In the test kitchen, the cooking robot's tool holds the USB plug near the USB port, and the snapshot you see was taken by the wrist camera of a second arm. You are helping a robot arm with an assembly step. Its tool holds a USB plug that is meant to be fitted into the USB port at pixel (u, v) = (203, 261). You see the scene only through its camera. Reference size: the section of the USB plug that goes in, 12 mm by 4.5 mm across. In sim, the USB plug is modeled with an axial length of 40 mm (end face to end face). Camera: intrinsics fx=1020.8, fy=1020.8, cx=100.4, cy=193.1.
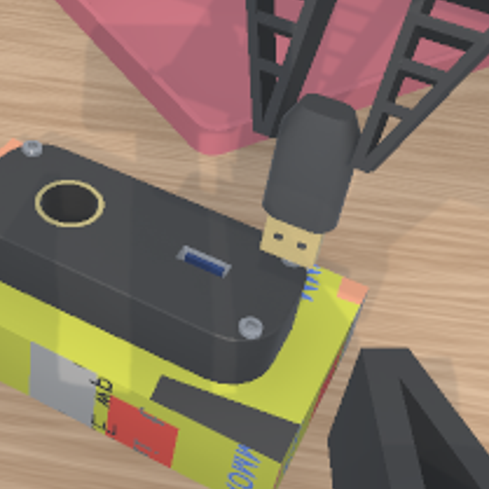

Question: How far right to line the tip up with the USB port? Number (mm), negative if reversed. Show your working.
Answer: Tip at (288, 253), USB port at (203, 261)
Gap along the axis ≈ 12.9 mm
Pushed straight in, it lands at (277, 293)
Its miss has a component of 79.5 px right
Scale that way ≈ 4.43 px/mm
Offset = 79.5 / 4.43 = 17.9 mm
Final answer: -17.9
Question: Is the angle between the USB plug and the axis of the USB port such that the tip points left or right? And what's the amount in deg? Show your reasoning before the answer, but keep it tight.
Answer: Tip at (288, 253)
30 mm back along its center line: (317, 147)
If it were straight, that would be at (317, 147)
The difference has a component of 0.0 px right
At about 5.17 px/mm, that's 0.0 / 5.17 = 0.0 mm
Its upper end leans asin(0.0 / 30) = 0° that way
Final answer: 0 degrees
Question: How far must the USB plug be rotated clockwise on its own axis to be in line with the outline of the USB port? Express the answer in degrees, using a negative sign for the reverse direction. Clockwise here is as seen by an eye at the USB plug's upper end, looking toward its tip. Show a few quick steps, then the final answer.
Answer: Across its tip, its midline runs from (262, 243) to (314, 264)
Matched to the USB port, that would run from (263, 242) to (314, 264)
So it's rolled about 1° counterclockwise
Final answer: +1
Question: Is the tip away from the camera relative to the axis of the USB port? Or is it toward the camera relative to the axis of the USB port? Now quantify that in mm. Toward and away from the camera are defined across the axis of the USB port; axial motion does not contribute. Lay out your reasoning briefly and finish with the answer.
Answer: Tip at (288, 253), USB port at (203, 261)
Gap along the axis ≈ 12.9 mm
Pushed straight in, it lands at (277, 293)
Its miss has a component of 14.2 px toward the camera
Scale that way ≈ 3.13 px/mm
Offset = 14.2 / 3.13 = 4.5 mm
Final answer: Toward, 4.5 mm
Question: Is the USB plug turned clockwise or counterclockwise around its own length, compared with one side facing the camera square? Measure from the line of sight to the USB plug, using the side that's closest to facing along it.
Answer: Clockwise
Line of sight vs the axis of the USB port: 45 degrees
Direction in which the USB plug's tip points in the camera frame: [-0.06, 0.74, 0.67]
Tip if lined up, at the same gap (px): (211, 221)
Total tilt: 0 degrees
